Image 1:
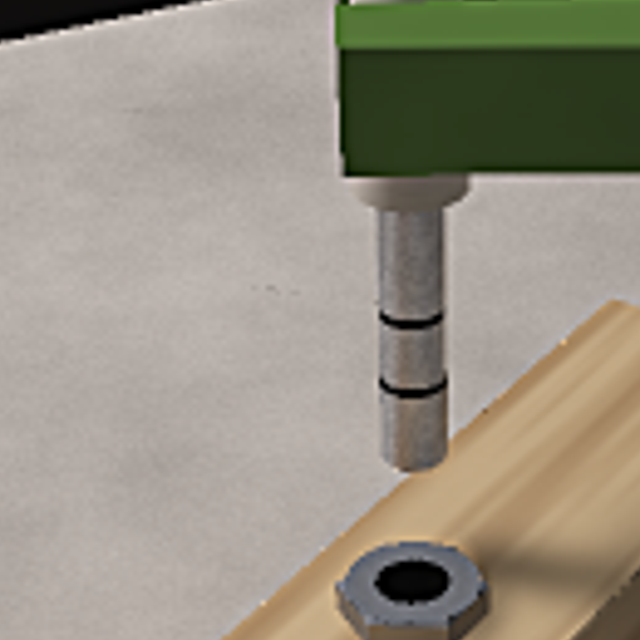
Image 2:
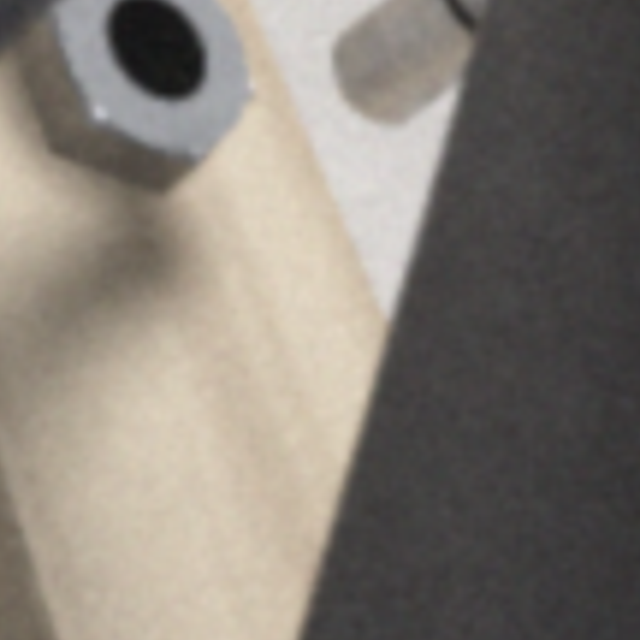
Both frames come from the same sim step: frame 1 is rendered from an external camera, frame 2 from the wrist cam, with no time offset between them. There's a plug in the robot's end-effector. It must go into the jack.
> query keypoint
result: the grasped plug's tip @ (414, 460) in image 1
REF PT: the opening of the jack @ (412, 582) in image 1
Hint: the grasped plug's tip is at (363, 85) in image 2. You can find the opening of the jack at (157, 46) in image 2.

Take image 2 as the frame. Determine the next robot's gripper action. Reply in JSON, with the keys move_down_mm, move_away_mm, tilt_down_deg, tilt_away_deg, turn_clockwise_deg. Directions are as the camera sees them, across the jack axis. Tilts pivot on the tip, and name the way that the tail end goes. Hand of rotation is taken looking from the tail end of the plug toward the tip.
{"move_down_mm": -8.9, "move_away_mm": -1.8, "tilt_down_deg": 0, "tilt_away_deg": 0, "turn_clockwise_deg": 0}
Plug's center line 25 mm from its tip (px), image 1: (410, 232)
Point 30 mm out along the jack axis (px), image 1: (405, 308)
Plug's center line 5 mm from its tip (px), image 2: (426, 36)
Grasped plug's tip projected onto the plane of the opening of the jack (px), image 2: (266, 158)
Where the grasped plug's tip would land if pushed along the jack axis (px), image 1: (416, 526)
